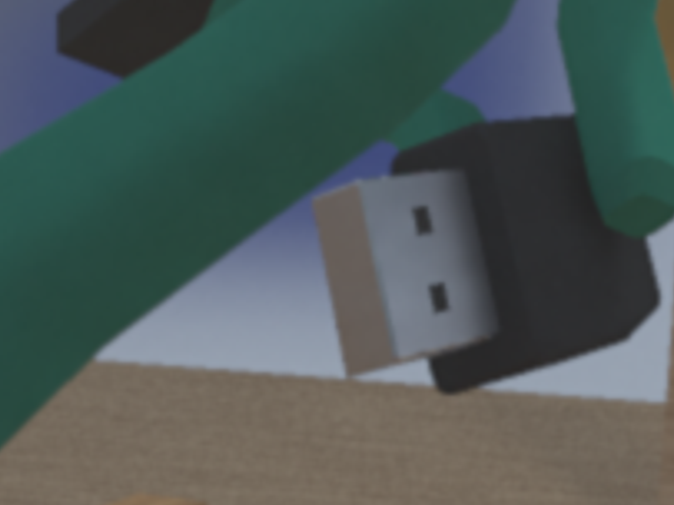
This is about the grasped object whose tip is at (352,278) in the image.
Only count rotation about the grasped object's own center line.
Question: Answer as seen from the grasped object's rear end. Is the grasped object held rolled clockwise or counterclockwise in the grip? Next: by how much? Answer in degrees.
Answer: 14° counterclockwise
